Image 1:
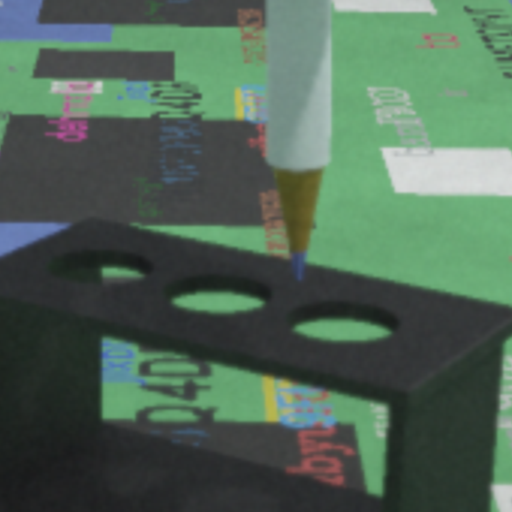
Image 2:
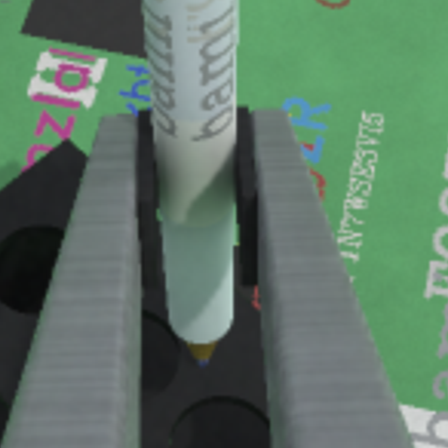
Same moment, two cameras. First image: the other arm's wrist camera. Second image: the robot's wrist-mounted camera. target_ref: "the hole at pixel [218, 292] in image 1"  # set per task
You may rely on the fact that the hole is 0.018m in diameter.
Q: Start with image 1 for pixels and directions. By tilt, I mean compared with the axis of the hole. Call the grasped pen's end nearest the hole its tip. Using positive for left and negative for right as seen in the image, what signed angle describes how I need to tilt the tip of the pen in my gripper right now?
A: 2°
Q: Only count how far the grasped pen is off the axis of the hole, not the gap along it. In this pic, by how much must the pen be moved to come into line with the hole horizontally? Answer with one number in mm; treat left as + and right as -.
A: +13 mm
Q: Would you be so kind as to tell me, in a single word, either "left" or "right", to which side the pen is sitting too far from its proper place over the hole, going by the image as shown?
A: right
